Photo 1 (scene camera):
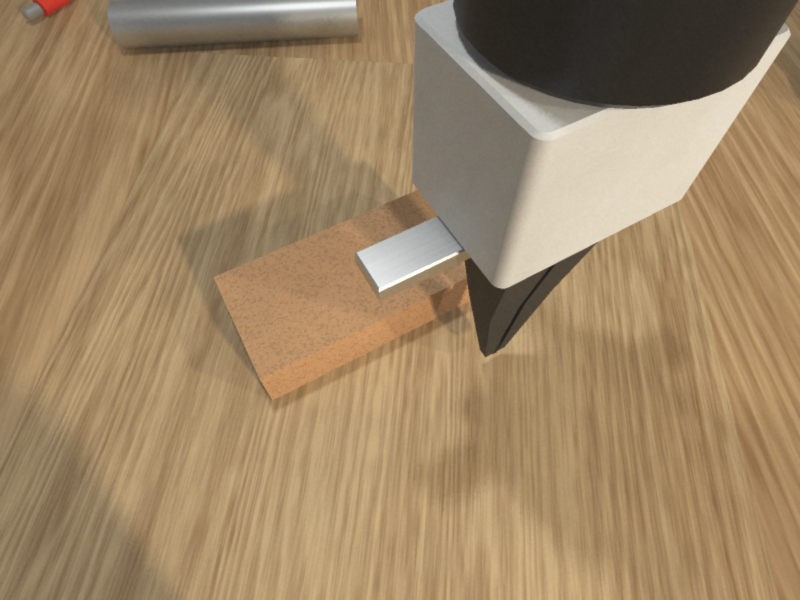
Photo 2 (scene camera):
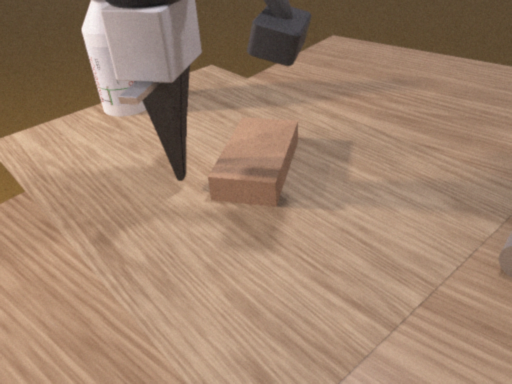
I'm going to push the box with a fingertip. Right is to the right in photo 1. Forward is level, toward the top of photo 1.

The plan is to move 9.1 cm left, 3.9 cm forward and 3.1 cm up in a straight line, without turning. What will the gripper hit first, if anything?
The box
